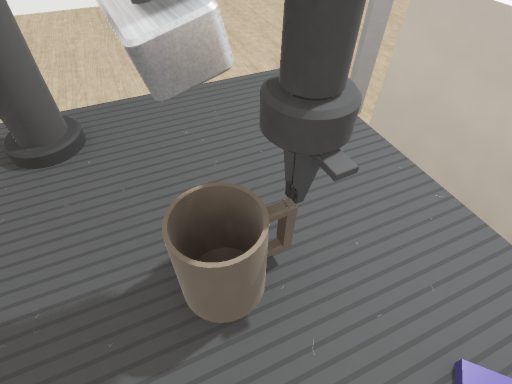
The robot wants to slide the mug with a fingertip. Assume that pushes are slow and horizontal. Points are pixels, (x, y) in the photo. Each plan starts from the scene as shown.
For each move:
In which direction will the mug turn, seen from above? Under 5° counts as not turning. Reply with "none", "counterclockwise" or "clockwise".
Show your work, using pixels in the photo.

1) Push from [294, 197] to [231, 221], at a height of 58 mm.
Center of mass: [228, 255]
Looking along the push, its line passes 17 mm right of the center of mass.
Pushing on the right turns it counterclockwise.
Answer: counterclockwise

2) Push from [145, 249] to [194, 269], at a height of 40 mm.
Center of mass: [228, 255]
Looking along the push, its line passes 23 mm right of the center of mass.
Pushing on the right turns it counterclockwise.
Answer: counterclockwise
